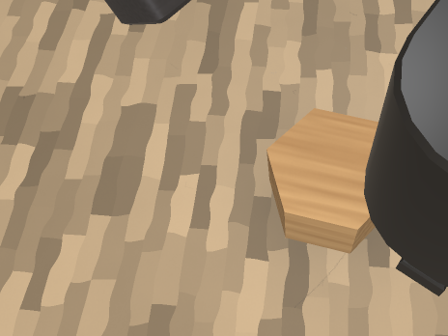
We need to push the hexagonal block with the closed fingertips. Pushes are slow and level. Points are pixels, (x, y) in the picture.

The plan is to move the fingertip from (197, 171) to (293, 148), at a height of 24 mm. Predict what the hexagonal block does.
It slides, and turns clockwise by about 15° (seen from above).

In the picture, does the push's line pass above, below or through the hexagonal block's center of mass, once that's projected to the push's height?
Above it

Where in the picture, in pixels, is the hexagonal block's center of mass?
(332, 180)
